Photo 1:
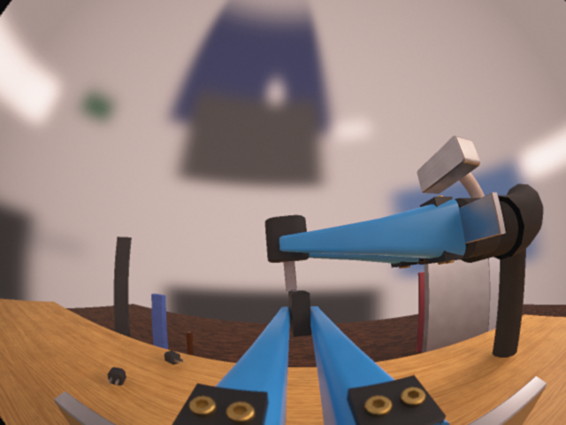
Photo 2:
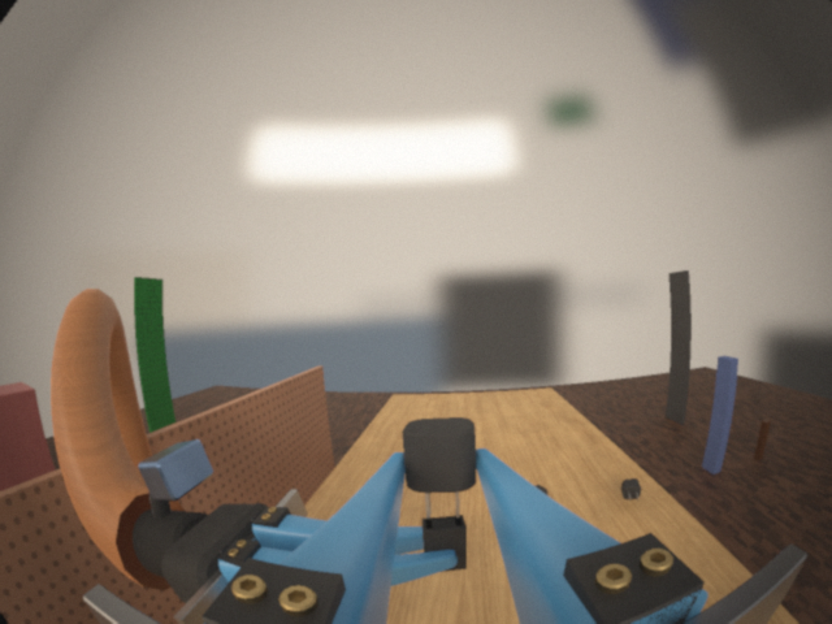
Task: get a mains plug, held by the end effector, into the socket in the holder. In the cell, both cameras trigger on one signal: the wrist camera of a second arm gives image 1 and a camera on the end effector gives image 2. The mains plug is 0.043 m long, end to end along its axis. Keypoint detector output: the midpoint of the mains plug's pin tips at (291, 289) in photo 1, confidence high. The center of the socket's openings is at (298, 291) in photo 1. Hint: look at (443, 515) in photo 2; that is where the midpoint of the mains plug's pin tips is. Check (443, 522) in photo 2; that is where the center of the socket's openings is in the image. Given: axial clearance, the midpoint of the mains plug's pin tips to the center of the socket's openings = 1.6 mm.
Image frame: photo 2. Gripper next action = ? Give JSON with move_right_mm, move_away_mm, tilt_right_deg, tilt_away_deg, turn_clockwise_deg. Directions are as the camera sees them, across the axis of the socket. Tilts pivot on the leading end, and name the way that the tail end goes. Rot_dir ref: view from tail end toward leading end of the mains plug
{"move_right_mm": 0.0, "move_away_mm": -3.9, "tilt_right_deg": 1, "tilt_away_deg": -2, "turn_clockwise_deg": -9}
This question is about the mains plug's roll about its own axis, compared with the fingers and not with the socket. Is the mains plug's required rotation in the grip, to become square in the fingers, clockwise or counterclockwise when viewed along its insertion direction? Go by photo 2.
Counterclockwise
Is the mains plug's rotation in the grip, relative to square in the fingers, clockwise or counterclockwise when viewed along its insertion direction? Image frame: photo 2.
Clockwise
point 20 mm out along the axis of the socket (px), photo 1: (296, 259)
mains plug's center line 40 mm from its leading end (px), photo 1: (286, 225)
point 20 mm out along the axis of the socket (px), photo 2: (442, 484)
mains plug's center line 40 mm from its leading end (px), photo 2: (439, 432)
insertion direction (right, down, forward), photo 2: [0.05, 1.00, -0.02]
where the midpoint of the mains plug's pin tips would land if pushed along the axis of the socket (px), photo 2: (443, 517)
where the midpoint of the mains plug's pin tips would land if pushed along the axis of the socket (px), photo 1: (291, 292)
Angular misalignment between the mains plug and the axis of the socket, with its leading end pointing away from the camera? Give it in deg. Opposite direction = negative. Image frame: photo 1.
1
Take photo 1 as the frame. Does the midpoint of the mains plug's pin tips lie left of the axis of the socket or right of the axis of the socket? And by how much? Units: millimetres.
left, 3.9 mm
